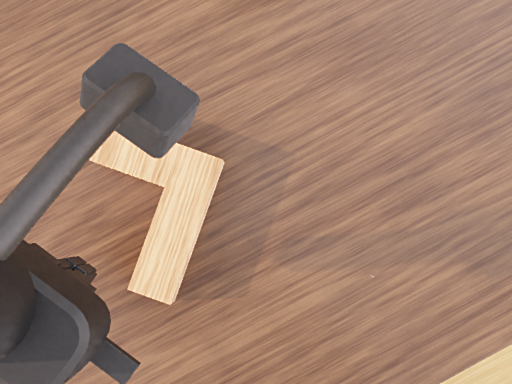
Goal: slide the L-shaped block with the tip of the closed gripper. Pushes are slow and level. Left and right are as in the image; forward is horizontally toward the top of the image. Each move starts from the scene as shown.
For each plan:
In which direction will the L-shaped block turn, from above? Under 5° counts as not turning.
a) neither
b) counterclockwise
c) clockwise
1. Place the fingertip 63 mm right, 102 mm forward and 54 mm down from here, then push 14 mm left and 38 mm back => a
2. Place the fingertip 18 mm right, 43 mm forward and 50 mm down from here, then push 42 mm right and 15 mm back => b
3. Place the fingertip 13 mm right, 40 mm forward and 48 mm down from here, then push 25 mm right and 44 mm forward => c
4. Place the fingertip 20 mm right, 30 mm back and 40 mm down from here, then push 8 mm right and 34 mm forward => a
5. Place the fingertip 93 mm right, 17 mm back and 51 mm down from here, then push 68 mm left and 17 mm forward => c
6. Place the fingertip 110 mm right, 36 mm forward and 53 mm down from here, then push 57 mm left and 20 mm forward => b
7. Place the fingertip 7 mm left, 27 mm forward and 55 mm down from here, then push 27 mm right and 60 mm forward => c
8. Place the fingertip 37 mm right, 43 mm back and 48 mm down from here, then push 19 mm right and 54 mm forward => b
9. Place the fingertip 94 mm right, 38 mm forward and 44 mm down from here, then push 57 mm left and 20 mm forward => b
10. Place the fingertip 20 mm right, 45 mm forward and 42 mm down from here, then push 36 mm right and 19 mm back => b
